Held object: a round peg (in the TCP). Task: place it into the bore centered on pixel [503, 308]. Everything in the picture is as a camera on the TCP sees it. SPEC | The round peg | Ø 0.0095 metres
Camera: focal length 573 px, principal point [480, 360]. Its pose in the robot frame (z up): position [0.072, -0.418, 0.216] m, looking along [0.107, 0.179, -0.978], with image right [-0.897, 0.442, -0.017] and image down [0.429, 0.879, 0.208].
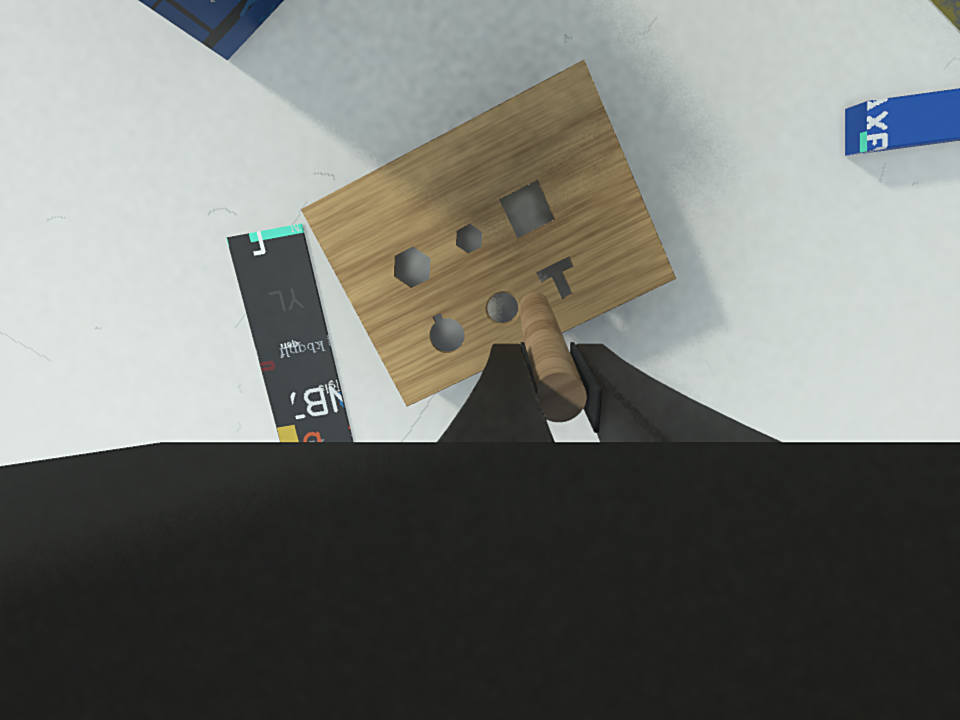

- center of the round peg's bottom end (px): [534, 307]
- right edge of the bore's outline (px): [518, 308]
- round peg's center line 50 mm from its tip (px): [547, 352]
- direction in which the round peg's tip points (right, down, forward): [0.03, -0.29, 0.96]
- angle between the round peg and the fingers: 2.0 degrees

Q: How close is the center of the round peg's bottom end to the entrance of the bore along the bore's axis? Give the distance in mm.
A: Unclear when looking along the axis: probably 12 to 32 mm. A side view would help.
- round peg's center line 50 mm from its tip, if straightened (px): [551, 333]
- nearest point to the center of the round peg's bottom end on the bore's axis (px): [504, 314]
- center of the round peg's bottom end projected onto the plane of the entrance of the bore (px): [530, 301]

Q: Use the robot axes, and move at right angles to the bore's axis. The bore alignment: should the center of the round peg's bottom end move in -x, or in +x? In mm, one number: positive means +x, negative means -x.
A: 9

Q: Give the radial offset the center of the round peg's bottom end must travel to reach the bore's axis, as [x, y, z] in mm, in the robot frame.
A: [9.4, -2.1, 0.0]

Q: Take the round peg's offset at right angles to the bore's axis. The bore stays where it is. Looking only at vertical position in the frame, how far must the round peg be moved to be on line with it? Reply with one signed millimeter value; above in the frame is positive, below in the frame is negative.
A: -2 mm

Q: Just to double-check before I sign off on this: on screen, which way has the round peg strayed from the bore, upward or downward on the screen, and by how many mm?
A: Upward, 2 mm

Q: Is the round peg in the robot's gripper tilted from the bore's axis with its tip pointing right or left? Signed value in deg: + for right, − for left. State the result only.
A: 1.0

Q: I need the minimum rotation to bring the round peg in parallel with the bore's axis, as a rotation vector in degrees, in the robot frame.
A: [4, -3, 0]

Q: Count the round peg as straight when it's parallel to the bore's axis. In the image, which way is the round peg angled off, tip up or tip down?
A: Tip up

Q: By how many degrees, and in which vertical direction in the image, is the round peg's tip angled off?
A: 5.0° up
